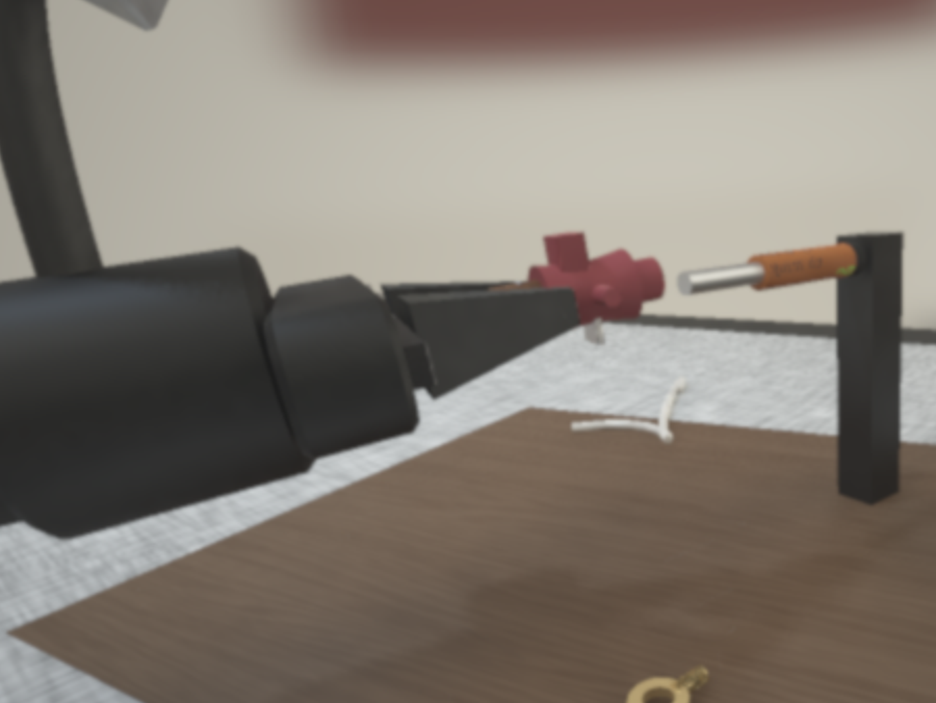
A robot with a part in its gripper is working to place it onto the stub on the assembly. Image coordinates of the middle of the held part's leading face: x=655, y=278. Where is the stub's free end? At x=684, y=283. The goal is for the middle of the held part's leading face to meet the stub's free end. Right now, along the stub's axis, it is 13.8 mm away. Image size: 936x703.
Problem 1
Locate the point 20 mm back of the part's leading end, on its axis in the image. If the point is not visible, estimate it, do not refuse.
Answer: x=607, y=288
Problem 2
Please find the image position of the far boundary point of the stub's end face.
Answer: x=677, y=284
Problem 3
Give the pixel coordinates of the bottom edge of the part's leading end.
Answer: x=659, y=299
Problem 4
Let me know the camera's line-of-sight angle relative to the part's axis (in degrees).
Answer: 64.5
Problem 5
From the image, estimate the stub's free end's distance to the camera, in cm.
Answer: 27.1 cm
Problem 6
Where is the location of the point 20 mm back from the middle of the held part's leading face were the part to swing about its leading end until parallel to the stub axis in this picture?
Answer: x=610, y=284
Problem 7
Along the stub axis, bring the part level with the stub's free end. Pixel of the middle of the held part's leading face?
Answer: x=683, y=274
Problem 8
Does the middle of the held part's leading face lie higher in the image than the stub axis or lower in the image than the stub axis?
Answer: higher
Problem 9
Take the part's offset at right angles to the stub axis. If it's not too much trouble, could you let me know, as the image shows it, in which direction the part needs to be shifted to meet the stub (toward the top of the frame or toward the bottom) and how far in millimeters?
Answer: Toward the bottom of the frame, 3.7 mm
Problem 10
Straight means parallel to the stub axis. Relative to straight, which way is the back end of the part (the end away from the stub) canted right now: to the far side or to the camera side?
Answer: Far side
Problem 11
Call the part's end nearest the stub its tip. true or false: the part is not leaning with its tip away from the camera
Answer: true
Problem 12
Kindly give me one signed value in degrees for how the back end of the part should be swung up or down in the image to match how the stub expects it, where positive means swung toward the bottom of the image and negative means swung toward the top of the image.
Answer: -3.7°
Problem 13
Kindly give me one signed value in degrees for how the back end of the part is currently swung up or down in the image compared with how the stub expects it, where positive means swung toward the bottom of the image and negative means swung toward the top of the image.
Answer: +3.7°
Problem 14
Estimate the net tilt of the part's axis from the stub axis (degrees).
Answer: 10.5
